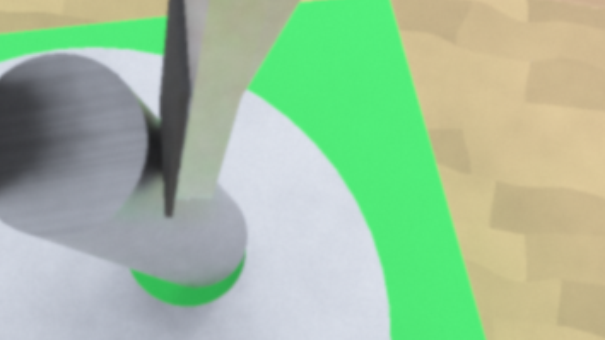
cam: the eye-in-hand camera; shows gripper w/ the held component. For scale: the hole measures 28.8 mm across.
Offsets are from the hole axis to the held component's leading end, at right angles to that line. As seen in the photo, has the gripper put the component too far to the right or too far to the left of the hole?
It has put it too far to the right.
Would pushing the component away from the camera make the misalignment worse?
Yes
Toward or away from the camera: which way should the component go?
Toward the camera
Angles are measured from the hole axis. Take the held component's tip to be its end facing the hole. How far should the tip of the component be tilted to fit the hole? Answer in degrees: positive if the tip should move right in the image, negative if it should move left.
-10°
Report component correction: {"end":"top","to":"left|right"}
{"end":"top","to":"right"}
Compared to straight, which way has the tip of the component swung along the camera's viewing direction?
Away from the camera
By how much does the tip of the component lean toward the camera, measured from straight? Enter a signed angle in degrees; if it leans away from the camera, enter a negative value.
-17°
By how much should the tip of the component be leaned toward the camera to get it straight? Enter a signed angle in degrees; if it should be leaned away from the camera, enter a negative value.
17°
